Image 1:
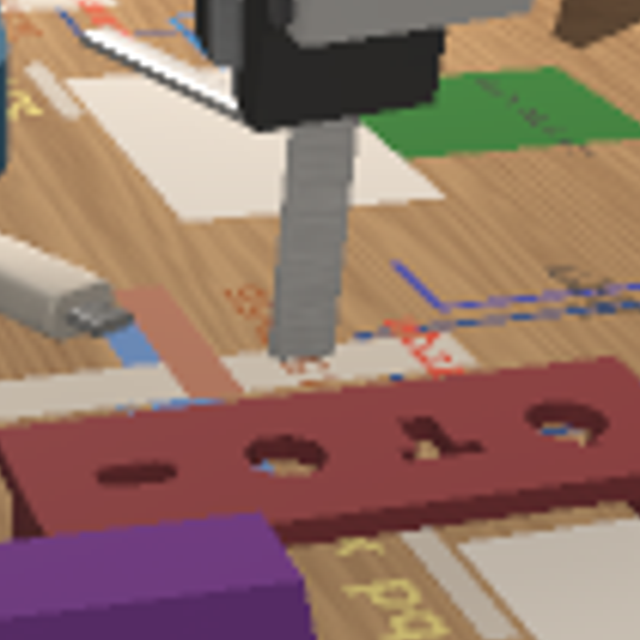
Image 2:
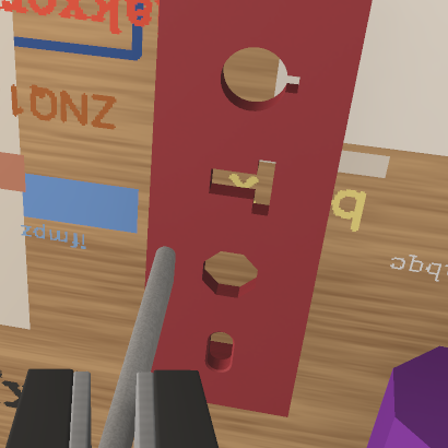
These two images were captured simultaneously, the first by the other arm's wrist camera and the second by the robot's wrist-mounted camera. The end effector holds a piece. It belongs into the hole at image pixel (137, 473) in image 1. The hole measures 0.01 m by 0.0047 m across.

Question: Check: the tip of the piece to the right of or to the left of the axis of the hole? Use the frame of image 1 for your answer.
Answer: Right
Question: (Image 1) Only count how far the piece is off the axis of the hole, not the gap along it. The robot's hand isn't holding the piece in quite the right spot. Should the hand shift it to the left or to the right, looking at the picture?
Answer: It should shift it to the left.
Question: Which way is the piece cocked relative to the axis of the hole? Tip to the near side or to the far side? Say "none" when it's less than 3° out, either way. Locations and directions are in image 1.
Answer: none
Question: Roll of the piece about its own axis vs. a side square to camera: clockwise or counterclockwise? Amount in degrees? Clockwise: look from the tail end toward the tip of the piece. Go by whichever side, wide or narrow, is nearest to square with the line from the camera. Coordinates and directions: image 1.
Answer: Hard to tell from this view: probably between 8.0° counterclockwise and 50.0° counterclockwise. A closer look or another angle would help.
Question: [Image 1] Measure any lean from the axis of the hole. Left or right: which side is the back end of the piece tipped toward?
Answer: Right
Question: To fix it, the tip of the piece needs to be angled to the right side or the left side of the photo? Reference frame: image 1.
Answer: It needs to be angled to the right side.
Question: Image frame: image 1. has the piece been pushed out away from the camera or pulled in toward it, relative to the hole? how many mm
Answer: pushed out away from the camera, 18.7 mm
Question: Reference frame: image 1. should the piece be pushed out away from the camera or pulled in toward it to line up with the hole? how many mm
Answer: pulled in toward the camera, 18.7 mm
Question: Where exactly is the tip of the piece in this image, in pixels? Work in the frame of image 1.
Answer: (300, 354)
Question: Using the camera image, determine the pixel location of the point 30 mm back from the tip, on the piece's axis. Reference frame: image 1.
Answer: (322, 136)
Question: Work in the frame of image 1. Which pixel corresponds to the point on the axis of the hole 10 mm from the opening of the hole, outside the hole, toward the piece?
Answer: (139, 399)
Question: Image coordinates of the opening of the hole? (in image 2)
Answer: (219, 352)
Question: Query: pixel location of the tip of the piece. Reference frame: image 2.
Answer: (165, 266)
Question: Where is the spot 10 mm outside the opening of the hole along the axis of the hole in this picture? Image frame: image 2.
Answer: (212, 386)
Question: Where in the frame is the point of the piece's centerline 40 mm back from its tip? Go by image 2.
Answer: (121, 426)
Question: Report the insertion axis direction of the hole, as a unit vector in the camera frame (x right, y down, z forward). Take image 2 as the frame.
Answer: [0.21, -0.58, 0.78]
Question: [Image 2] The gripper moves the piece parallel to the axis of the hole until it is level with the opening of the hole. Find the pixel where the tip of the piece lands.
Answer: (173, 241)
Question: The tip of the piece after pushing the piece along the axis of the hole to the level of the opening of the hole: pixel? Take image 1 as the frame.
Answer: (297, 410)
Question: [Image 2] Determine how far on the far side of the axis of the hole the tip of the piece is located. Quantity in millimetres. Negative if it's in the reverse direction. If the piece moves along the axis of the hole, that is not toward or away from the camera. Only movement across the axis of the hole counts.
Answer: -23.2
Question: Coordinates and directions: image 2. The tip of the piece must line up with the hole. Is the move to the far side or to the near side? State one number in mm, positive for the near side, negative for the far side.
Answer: -23.2
